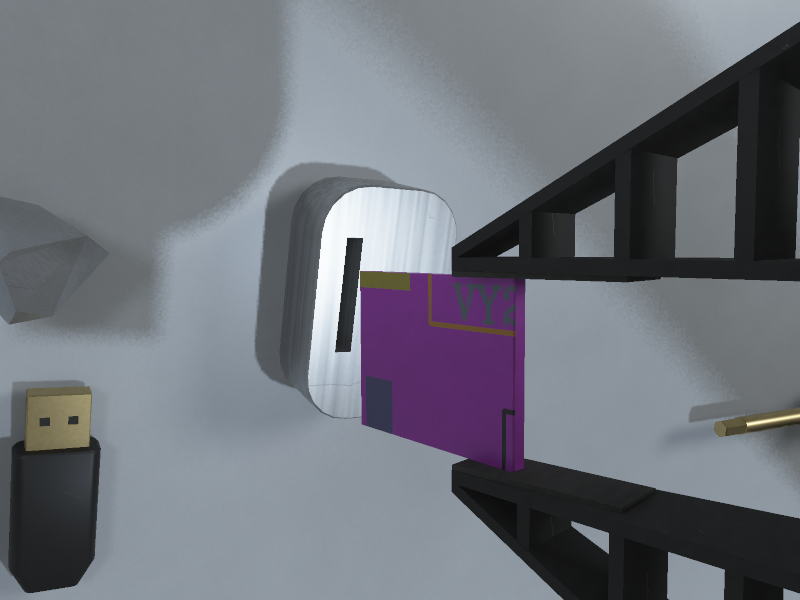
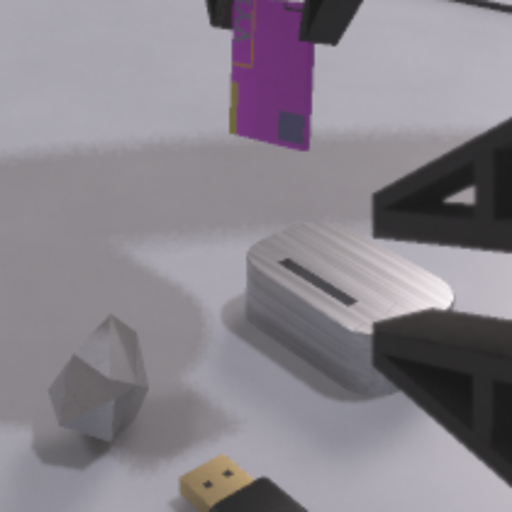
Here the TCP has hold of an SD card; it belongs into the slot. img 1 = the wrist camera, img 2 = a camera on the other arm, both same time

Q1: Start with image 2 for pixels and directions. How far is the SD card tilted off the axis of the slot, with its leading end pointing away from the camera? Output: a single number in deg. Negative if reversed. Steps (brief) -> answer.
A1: If it were straight, the SD card would be seen about 64° from end-on
It's seen about 79° from end-on
Its rear end leans 79 - 64 = 15° further from the camera, so its leading end points nearer to the camera
Final answer: -15
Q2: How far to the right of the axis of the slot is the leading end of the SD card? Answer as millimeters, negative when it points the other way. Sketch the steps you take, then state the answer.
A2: Leading end at x=268, y=142, slot at x=317, y=281
Gap along the axis ≈ 43.2 mm
Pushed straight in, it lands at x=260, y=301
Its miss has a component of 55.2 px to the left
Scale that way ≈ 4.04 px/mm
Offset = 55.2 / 4.04 = 13.7 mm
Final answer: -13.7
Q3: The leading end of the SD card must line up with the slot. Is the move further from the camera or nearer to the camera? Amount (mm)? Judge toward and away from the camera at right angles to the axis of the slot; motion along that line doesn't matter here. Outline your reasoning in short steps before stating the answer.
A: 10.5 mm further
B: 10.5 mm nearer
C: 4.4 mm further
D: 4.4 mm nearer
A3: Image 2: leading end at x=268, y=142, slot at x=317, y=281
Image 1: leading end at x=365, y=347, slot at x=348, y=295
Let g be the gap along the axis, d the offset away from image 2's camera, and s the offset to the right in image 2
s ≈ -13.7 mm
In image 2 it looks 30.4 mm out along the axis: 0.84 g + 0.54 d + 0.02 s = 30.4
In image 1 it looks 5.7 mm across the axis (down is positive): -0.95 d + 0.31 s = 5.7
Solving: g = 43.2 mm, d = -10.5 mm
Final answer: A
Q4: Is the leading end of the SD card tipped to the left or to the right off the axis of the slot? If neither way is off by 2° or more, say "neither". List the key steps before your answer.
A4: Leading end at x=268, y=142
30 mm back along its center line: x=273, y=8
If it were straight, that would be at x=273, y=15
The difference has a component of 1.5 px to the left
At about 4.62 px/mm, that's 1.5 / 4.62 = 0.3 mm
Its rear end leans asin(0.3 / 30) = 1° that way, so its leading end points to the right
Final answer: neither
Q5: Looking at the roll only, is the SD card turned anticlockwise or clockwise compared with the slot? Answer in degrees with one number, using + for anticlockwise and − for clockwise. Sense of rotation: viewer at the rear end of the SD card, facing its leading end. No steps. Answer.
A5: 2
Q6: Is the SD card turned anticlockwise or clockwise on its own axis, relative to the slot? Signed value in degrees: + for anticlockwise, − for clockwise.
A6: 2
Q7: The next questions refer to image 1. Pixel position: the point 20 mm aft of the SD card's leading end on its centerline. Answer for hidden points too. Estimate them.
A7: x=452, y=363
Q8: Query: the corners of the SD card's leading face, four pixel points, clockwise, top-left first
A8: x=359, y=271, x=370, y=270, x=371, y=422, x=360, y=424
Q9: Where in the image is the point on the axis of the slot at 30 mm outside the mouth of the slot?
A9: x=416, y=334
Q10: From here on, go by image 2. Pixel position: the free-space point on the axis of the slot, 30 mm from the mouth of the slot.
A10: x=324, y=176
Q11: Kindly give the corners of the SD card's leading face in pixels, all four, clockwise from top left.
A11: x=228, y=133, x=235, y=132, x=309, y=150, x=302, y=151
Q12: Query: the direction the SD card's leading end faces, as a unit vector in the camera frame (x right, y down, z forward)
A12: [-0.05, 0.97, 0.22]
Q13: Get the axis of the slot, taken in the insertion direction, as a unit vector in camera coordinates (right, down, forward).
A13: [-0.05, 0.89, 0.46]
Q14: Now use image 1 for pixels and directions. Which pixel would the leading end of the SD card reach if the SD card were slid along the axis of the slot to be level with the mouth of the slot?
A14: x=275, y=285
